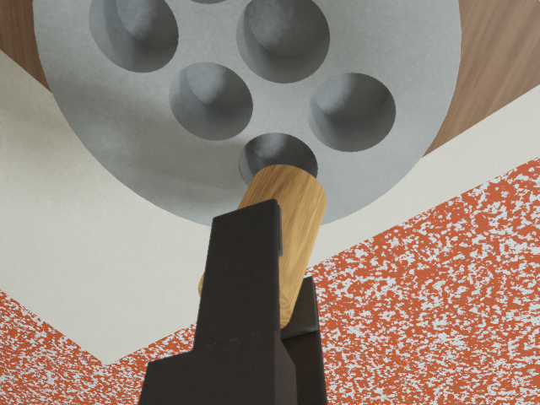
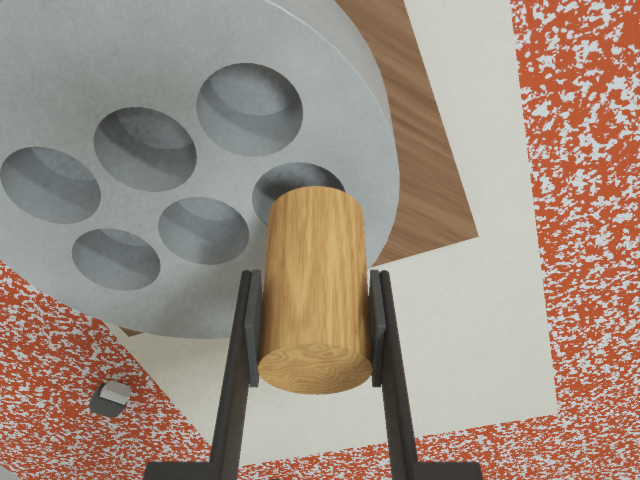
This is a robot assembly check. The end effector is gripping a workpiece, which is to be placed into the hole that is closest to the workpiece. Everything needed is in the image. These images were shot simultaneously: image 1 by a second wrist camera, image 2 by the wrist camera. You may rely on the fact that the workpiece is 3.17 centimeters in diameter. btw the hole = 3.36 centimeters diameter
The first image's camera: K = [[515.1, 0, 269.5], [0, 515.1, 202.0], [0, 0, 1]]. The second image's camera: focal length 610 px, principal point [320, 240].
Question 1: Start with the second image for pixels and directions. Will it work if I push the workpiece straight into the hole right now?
Not yet. Tilt the workpiece's rear end 10 deg to the near side, pivoting on its tip. Shift the workpiece 6.0 mm left and 4.0 mm to the far side. Then guide it straight in.
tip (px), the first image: [287, 196]
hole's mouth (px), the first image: [277, 167]
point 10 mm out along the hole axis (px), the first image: [274, 181]
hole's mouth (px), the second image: [299, 201]
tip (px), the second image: [316, 218]
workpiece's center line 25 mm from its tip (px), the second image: [315, 280]
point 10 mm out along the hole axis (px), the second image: [298, 219]
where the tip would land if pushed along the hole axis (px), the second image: [316, 192]
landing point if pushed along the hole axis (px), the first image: [291, 177]
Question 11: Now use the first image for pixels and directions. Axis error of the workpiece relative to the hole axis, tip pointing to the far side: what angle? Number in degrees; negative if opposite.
-5
